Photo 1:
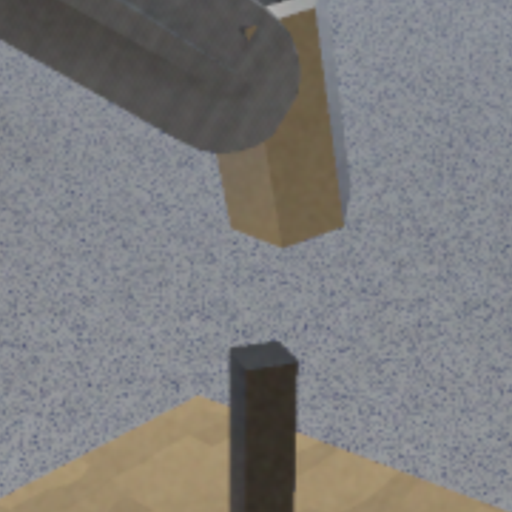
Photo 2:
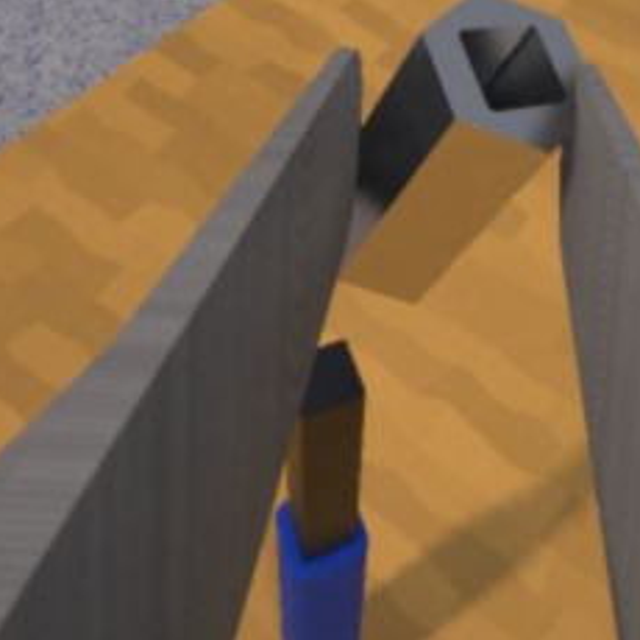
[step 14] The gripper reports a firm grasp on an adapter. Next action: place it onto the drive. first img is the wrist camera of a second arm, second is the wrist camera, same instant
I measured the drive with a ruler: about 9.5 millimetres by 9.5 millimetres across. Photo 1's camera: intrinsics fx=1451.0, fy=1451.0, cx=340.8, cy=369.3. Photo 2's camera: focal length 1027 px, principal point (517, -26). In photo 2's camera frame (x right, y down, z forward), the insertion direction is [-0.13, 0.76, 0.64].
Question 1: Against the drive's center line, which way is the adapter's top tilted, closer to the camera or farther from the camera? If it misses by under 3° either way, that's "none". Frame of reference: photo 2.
closer
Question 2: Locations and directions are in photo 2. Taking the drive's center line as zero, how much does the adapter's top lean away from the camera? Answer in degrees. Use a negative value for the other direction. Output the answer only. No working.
-9
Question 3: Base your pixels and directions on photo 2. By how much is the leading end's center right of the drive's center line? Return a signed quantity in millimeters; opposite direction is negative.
7.6
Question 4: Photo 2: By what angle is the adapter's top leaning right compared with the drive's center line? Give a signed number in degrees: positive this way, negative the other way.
17
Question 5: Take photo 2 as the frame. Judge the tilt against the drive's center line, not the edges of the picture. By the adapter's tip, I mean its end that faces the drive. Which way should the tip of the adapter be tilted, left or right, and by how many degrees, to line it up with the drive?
Right, 17 degrees
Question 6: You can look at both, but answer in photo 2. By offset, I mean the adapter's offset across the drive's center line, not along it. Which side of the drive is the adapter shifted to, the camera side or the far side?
The far side, 4.3 mm.
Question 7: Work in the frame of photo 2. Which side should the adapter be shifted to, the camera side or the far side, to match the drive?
The camera side, 4.3 mm.
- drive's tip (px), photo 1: (263, 354)
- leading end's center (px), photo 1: (291, 209)
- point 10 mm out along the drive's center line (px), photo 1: (263, 300)
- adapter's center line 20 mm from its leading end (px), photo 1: (274, 100)
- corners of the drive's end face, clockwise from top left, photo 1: (227, 347), (279, 340), (299, 362), (246, 370)
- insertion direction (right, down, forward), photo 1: [-0.03, 0.90, 0.43]
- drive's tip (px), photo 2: (324, 377)
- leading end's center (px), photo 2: (388, 229)
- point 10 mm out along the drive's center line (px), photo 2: (325, 339)
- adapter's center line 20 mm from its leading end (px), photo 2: (448, 152)
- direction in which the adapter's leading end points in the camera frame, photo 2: [-0.42, 0.61, 0.67]
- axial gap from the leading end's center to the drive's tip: 28.9 mm
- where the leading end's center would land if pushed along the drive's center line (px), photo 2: (379, 349)
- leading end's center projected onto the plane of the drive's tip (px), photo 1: (288, 374)
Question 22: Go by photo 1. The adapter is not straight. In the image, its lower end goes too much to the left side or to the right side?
right
